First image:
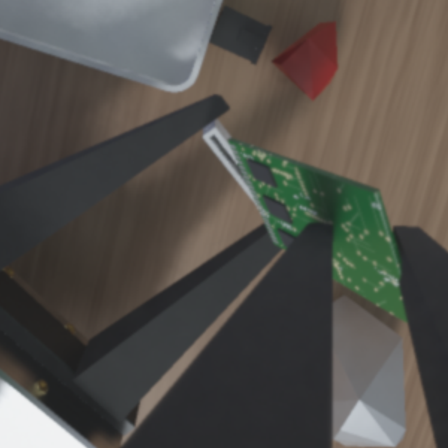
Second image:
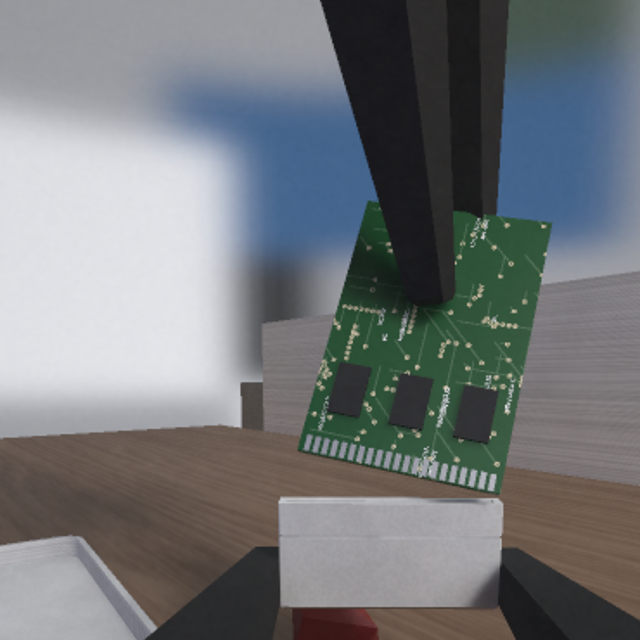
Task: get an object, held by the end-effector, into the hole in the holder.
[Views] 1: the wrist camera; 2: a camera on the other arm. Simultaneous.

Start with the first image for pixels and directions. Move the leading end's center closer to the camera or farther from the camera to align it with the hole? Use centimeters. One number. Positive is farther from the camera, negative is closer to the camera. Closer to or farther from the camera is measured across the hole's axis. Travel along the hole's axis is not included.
-0.09
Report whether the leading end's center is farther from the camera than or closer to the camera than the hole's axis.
Farther
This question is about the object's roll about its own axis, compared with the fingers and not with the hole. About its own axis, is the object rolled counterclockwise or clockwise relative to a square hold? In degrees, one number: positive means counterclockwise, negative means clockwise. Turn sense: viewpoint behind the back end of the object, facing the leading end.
25
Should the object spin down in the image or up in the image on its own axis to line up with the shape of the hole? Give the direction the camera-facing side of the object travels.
Down
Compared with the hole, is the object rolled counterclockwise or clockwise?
Clockwise
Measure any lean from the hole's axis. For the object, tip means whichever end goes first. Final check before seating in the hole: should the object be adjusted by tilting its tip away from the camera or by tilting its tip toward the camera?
It should be adjusted by tilting its tip 6° away from the camera.
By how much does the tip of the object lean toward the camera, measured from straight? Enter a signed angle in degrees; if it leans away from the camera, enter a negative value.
6°
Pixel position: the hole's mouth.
(250, 185)
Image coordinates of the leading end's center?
(253, 193)
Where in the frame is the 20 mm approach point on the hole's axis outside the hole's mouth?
(255, 205)
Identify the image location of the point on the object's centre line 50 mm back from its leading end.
(355, 243)
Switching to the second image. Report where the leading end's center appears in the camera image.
(394, 472)
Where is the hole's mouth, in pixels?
(389, 500)
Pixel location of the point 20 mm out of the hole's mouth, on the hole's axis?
(391, 407)
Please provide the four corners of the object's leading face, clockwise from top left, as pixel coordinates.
(298, 450), (498, 494), (497, 495), (299, 452)
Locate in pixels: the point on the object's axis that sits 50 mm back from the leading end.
(443, 268)
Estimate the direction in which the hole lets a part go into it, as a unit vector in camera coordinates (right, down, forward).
[0.00, 0.99, 0.16]
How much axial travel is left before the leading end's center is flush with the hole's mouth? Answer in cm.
0.62 cm
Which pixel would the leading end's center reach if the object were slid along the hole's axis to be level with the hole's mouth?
(394, 500)
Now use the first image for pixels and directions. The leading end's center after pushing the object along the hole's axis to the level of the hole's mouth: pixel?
(252, 187)
